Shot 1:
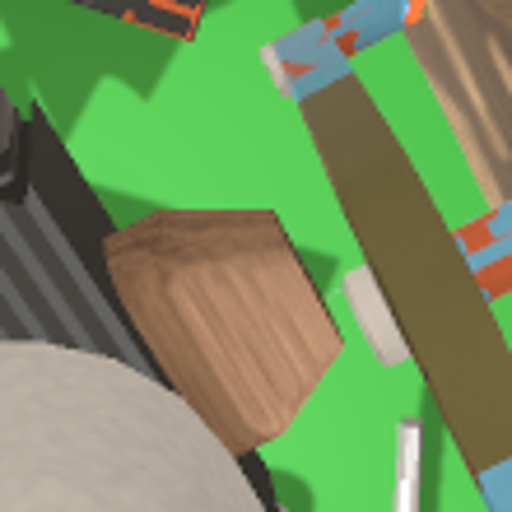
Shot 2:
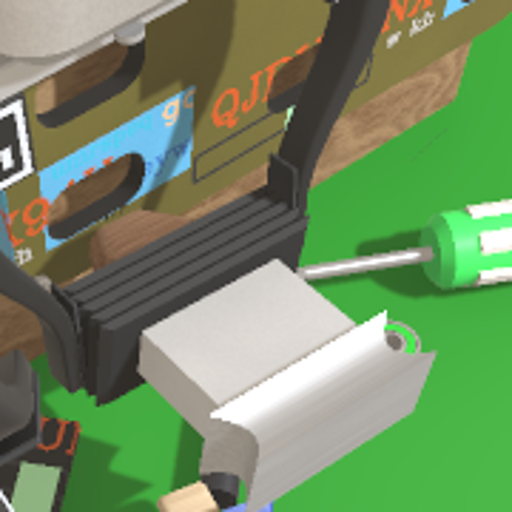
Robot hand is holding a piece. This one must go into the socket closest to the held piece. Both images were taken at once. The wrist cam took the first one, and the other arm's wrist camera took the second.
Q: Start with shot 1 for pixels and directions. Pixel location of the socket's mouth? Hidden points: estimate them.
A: (387, 262)
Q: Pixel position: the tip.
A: (308, 277)
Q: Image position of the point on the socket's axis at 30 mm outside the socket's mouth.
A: (132, 392)
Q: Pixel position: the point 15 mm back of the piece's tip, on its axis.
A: (186, 342)
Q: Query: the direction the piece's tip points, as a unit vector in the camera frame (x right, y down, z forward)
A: [0.86, -0.47, -0.22]
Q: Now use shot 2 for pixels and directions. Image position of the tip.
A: (118, 234)
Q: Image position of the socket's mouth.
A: (96, 196)
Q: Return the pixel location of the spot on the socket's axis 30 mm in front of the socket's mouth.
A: (178, 272)
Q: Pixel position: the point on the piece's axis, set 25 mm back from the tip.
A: (186, 296)
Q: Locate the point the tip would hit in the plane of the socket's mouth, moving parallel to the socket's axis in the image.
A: (96, 214)
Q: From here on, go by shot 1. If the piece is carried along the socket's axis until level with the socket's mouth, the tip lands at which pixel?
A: (377, 241)
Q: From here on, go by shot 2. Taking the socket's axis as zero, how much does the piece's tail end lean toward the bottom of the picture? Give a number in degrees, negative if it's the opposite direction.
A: -1
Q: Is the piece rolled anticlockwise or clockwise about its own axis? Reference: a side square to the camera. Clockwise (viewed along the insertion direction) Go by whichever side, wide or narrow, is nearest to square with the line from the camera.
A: Clockwise
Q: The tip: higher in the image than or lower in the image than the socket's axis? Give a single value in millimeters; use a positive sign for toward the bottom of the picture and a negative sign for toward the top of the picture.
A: 3
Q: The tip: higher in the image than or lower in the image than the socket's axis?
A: Lower
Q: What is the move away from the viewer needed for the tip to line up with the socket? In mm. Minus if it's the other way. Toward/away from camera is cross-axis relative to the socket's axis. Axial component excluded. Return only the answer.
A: -5
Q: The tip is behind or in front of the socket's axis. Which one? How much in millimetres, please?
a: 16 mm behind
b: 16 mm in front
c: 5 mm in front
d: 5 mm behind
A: d
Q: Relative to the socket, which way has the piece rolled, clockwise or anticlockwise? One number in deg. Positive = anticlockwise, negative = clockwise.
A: -6
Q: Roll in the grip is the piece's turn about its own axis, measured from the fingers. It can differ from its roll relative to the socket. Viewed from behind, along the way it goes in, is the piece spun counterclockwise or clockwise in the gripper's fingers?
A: clockwise
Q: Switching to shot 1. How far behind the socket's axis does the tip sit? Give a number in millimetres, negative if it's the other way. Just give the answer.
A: 5
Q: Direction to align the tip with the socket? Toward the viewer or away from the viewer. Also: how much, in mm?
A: Toward, 5 mm
